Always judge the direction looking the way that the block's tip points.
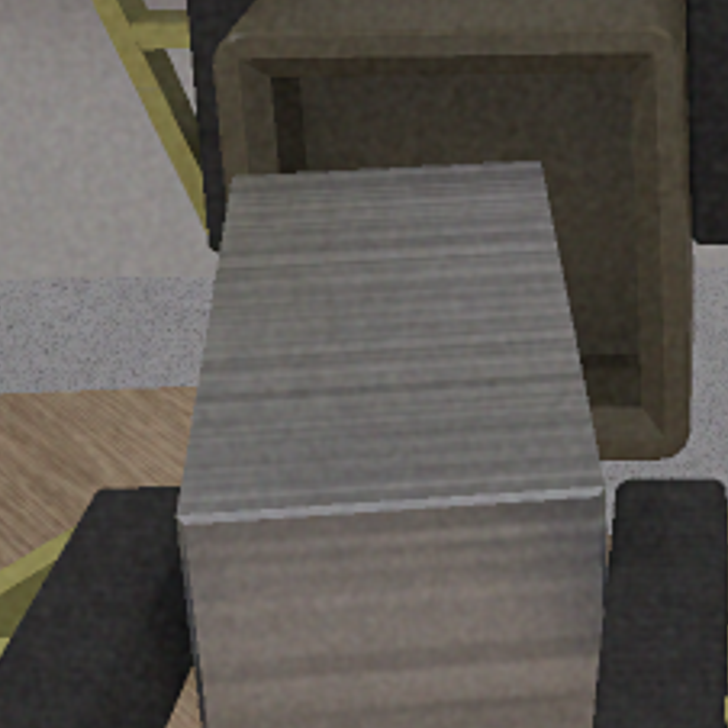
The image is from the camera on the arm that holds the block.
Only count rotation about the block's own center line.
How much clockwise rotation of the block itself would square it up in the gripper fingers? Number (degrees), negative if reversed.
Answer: 0
